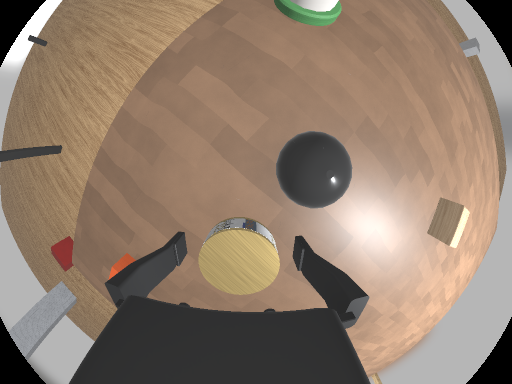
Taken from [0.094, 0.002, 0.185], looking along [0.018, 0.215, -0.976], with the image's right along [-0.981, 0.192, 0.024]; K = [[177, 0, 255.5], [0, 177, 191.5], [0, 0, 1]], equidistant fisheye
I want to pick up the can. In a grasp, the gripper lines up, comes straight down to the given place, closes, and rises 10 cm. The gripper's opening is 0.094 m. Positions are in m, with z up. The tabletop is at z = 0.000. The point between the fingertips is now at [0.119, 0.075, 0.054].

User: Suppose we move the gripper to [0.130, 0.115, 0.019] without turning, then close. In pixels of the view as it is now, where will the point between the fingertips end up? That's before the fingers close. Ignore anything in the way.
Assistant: [239, 262]

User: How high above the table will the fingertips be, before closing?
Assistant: 0.019 m

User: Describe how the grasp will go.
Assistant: It's held firmly, and lifts cleanly.

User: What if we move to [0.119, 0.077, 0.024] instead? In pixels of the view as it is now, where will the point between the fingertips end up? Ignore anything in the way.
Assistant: [241, 234]

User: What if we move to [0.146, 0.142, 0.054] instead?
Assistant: [229, 302]
